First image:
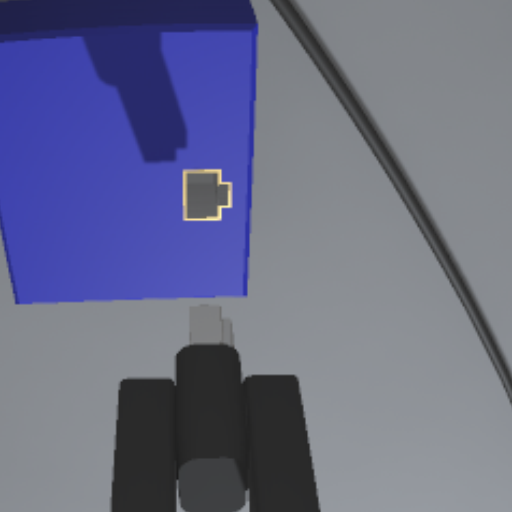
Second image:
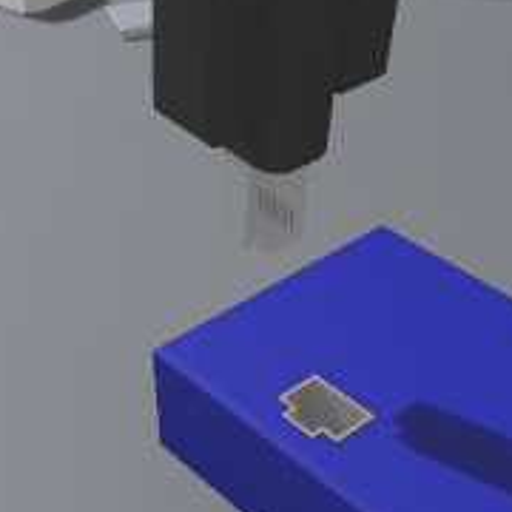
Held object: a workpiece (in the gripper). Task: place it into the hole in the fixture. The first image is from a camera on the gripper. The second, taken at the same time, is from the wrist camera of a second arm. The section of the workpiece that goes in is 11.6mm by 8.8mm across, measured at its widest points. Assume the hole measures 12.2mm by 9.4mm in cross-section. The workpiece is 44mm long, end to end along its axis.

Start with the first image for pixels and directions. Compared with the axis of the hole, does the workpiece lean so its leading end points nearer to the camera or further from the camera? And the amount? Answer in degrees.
further, 4°
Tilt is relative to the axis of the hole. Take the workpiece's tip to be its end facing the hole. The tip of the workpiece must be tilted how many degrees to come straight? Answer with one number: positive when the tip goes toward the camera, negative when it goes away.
+4°
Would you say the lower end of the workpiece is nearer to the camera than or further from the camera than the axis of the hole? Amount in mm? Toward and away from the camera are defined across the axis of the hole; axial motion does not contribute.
further, 16.7 mm
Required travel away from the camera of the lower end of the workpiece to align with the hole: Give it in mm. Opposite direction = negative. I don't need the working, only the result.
-16.7
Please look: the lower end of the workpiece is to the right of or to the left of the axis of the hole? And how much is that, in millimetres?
left, 1.6 mm
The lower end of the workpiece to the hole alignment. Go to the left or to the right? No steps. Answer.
right
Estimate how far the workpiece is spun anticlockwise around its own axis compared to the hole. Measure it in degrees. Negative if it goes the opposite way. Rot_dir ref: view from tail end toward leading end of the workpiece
0
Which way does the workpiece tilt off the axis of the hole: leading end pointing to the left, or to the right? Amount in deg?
right, 1°
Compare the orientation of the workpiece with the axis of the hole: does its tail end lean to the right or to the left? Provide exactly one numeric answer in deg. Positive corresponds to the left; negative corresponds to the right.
1
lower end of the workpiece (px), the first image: (205,326)
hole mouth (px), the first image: (202,195)
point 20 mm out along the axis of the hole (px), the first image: (206,248)
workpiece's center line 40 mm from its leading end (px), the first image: (212,470)
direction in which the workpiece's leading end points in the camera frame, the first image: [0.00, -0.68, 0.74]
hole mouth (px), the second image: (325,407)
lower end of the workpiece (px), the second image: (259,229)
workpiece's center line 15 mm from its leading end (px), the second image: (265,141)
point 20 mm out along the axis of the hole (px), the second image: (332,307)
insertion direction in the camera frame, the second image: [0.00, 0.72, 0.70]
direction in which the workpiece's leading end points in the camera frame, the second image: [-0.06, 0.68, 0.73]
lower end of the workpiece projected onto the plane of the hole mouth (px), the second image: (258,355)
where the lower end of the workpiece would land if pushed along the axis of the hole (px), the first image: (200,255)
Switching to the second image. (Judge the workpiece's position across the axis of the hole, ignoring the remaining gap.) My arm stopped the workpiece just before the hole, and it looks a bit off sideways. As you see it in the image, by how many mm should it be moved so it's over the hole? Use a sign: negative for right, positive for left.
-11.5 mm
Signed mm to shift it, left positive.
-11.5 mm
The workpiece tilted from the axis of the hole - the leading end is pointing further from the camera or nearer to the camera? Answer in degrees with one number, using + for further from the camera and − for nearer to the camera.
2
